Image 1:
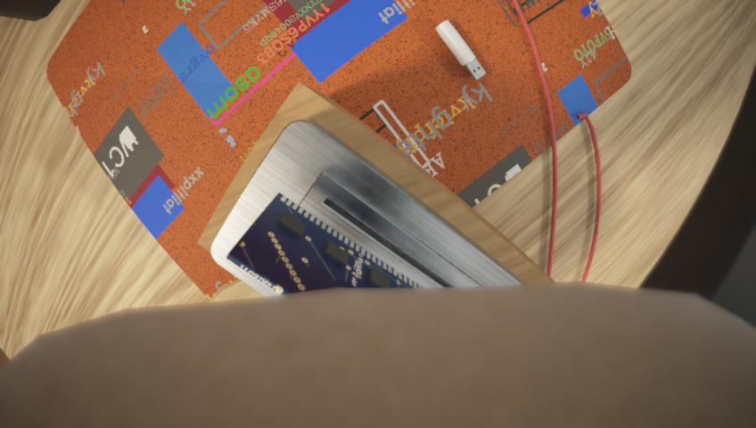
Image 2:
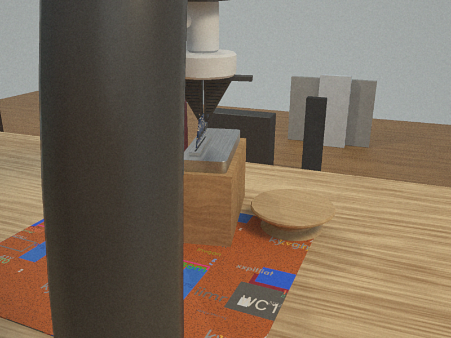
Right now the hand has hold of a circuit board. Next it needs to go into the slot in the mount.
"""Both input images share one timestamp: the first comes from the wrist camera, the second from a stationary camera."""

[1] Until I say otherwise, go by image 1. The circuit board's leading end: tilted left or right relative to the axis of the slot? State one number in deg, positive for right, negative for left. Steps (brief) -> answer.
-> Leading end at (377, 260)
10 mm back along its center line: (376, 277)
If it were straight, that would be at (379, 274)
The difference has a component of 3.0 px left
At about 3.55 px/mm, that's 3.0 / 3.55 = 0.8 mm
Its rear end leans asin(0.8 / 10) = 5° that way, so its leading end points right
=> 5
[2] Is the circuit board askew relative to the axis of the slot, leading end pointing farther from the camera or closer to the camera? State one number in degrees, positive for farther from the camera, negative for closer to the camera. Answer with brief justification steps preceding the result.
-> Leading end at (377, 260)
10 mm back along its center line: (376, 277)
If it were straight, that would be at (379, 274)
The difference has a component of 2.6 px farther from the camera
At about 3.17 px/mm, that's 2.6 / 3.17 = 0.8 mm
Its rear end leans asin(0.8 / 10) = 5° that way, so its leading end points closer to the camera
=> -5
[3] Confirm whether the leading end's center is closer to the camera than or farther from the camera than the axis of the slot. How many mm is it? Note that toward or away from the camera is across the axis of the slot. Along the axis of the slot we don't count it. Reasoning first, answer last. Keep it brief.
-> Image 1: leading end at (377, 260), slot at (413, 263)
Image 2: leading end at (201, 140), slot at (200, 143)
Let g be the gap along the axis, d the offset away from image 1's camera, and s the offset to the right in image 1
s ≈ -11.2 mm
In image 1 it looks -4.4 mm out along the axis: 0.44 g + 0.89 d + 0.1 s = -4.4
In image 2 it looks 4.0 mm out along the axis: 0.96 g + 0.18 d + 0.23 s = 4.0
Solving: g = 8.3 mm, d = -7.8 mm
=> 7.8 mm closer
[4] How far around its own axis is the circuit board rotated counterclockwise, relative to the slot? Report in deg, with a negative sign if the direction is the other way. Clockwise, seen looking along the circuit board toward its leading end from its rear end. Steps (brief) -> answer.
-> Across its leading end, its midline runs from (282, 196) to (459, 312)
Matched to the slot, that would run from (283, 194) to (457, 313)
So it's rolled about 1° counterclockwise
=> 1
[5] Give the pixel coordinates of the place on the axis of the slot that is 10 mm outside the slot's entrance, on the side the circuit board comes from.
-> (418, 276)
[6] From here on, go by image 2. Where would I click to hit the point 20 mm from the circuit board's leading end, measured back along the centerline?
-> (202, 126)
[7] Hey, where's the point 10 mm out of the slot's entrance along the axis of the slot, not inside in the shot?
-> (200, 136)
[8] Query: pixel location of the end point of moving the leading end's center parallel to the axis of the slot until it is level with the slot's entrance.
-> (201, 146)
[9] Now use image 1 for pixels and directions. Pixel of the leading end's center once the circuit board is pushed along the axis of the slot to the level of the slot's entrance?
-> (376, 250)
